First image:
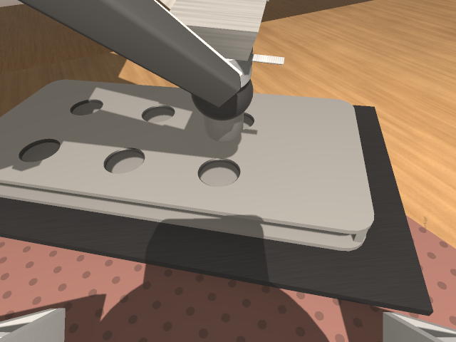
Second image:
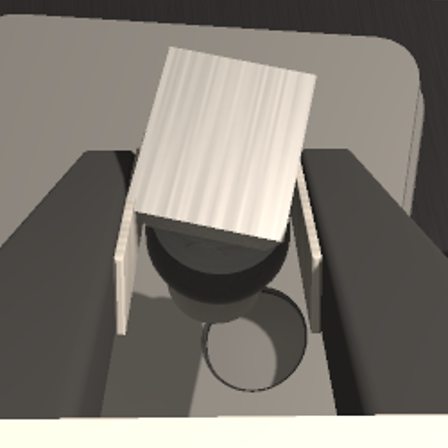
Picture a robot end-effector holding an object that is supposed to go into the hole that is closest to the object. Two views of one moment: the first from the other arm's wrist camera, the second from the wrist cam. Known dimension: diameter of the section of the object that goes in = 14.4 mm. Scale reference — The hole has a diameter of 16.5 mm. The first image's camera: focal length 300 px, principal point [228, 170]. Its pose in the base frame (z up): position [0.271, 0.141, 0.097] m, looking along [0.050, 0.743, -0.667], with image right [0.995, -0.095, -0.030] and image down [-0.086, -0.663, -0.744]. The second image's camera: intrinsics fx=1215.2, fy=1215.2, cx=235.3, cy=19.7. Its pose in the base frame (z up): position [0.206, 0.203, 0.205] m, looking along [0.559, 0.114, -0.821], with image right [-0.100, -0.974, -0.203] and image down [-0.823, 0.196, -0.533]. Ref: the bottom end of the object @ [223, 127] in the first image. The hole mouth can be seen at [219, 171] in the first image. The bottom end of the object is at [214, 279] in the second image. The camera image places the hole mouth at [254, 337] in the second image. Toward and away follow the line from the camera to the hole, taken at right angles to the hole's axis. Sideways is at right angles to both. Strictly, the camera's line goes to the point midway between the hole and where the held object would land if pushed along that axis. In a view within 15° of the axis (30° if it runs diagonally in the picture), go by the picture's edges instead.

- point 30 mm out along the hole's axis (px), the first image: [214, 106]
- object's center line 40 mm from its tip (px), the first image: [219, 23]
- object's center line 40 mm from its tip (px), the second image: [222, 155]
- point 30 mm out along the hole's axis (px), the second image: [213, 270]
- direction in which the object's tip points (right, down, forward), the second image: [-0.04, 0.55, 0.83]
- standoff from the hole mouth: 20 mm
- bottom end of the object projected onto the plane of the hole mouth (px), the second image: [241, 322]
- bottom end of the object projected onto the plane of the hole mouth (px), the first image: [225, 168]
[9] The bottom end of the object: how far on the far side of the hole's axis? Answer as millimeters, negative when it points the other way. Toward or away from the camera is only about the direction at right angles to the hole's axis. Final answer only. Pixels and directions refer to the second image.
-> 3
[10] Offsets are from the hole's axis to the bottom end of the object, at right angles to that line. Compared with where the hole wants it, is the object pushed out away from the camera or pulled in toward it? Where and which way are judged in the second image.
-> Pushed out
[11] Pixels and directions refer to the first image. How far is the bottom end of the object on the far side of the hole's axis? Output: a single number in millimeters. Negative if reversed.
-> 2
